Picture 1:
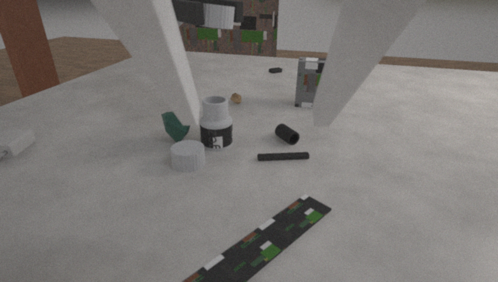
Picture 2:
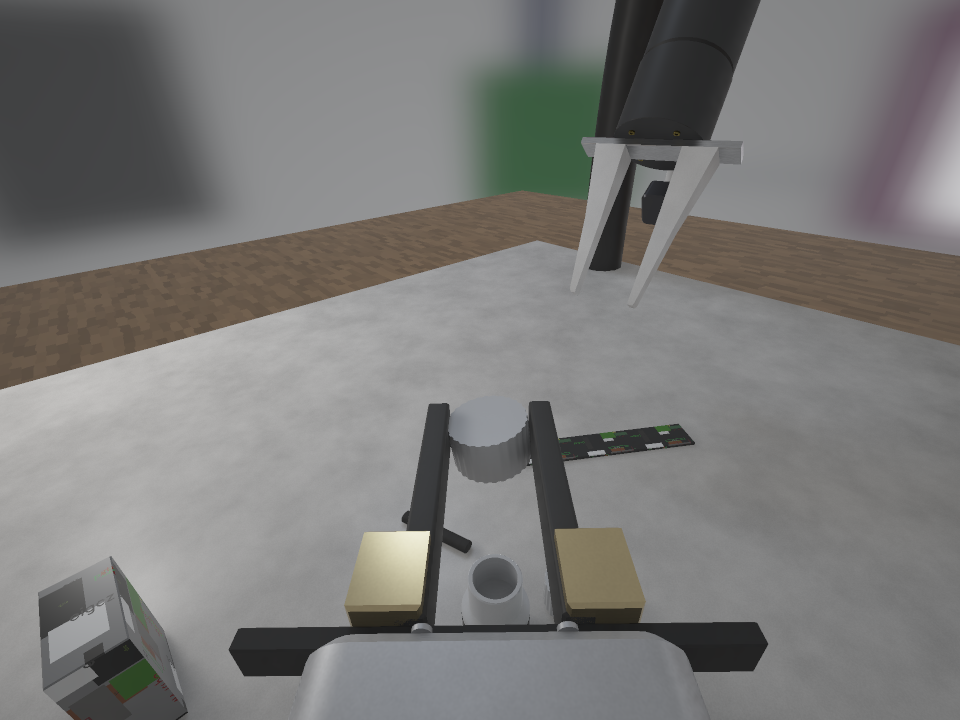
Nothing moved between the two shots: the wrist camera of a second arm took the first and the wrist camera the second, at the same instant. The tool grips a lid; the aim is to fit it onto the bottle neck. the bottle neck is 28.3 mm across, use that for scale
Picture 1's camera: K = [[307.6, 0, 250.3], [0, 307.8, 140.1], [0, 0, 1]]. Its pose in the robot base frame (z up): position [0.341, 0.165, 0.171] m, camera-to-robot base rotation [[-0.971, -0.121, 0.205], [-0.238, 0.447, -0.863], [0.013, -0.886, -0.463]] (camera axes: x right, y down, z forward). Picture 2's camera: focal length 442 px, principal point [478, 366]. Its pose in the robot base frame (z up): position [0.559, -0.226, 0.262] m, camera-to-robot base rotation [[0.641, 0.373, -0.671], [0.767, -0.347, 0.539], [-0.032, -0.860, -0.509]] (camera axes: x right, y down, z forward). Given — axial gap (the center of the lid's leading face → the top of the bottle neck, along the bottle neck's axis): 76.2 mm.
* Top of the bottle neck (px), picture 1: [215, 99]
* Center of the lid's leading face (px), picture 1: [215, 26]
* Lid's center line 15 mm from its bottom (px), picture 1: [216, 9]
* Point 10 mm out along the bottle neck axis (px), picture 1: [214, 91]
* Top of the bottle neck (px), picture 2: [495, 577]
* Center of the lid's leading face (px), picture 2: [493, 454]
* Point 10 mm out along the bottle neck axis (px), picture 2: [494, 565]
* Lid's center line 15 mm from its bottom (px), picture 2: [488, 427]
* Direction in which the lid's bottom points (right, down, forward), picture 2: [0.16, 0.85, 0.51]
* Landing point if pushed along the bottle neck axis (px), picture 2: [495, 565]
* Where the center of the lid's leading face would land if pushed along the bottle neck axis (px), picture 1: [218, 101]

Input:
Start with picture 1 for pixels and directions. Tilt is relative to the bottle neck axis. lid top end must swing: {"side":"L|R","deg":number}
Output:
{"side":"L","deg":6}

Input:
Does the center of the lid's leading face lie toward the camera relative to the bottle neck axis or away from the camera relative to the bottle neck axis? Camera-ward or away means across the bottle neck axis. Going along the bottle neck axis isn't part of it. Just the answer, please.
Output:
Toward

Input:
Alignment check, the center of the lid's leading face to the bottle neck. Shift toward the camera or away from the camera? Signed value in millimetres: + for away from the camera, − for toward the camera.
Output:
6

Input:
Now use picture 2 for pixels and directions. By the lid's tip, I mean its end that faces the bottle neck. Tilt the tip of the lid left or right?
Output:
Left

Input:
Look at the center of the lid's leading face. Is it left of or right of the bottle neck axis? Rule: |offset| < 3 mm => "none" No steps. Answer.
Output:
none
